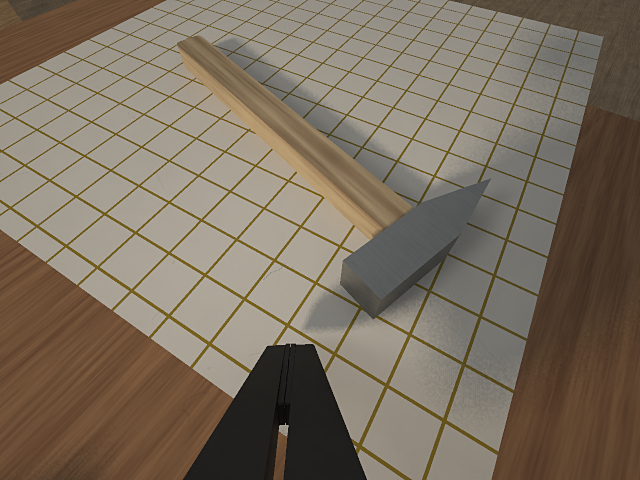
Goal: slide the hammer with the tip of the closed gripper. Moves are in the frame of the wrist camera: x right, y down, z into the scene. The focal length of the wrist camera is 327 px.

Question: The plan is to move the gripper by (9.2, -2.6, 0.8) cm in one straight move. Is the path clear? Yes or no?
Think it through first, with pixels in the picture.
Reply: Path of the gripper's tip: (291, 352) to (510, 284)
Height above the table: 1.2 cm to 2.0 cm
Nothing is in the way.
Answer: Yes
